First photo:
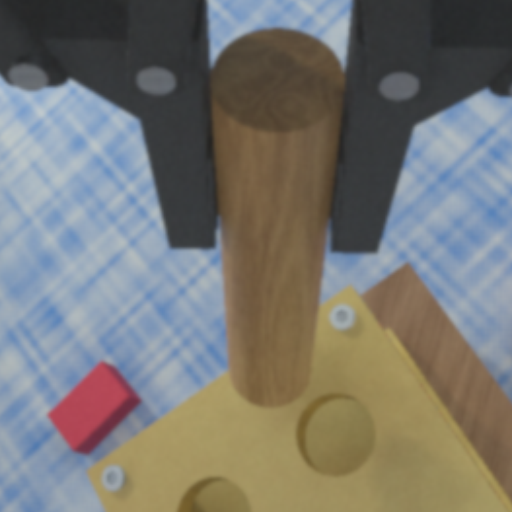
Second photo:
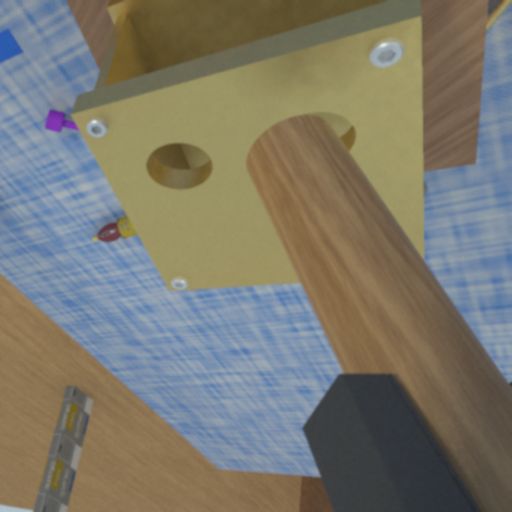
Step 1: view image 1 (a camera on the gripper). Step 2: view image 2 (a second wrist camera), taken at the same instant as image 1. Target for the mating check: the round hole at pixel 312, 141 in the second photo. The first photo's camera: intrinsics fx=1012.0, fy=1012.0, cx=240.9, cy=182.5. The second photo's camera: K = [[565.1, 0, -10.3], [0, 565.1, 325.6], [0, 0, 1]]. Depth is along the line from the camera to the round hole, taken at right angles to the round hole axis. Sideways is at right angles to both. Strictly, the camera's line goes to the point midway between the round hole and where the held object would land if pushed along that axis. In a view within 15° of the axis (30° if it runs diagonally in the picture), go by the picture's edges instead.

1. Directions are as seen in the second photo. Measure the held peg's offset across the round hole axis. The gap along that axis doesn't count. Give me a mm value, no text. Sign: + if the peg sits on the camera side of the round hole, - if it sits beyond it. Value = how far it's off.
13.8
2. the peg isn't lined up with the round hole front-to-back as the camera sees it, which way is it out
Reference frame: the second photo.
forward, toward the camera
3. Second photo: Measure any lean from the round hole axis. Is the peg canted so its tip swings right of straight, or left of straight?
Left
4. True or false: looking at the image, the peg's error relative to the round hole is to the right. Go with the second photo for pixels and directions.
False
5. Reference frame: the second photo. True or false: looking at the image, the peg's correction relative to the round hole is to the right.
True
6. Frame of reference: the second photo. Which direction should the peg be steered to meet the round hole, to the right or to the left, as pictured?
It should be steered to the right.
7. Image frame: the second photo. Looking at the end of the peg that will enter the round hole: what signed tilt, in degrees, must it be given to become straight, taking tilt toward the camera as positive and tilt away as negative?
5.8°
